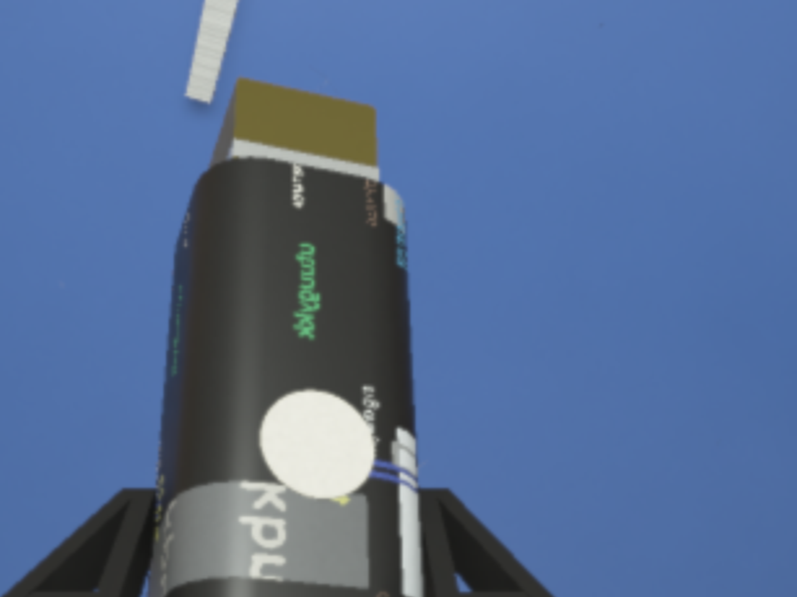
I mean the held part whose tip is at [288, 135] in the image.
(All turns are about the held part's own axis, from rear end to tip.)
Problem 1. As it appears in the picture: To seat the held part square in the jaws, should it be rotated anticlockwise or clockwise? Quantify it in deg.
17° anticlockwise
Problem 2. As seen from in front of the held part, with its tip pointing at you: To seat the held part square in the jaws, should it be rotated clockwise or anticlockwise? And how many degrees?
17° clockwise
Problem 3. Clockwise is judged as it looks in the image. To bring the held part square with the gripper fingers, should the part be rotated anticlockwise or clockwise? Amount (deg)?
17° anticlockwise
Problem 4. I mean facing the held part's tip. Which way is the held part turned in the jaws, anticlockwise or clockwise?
Anticlockwise
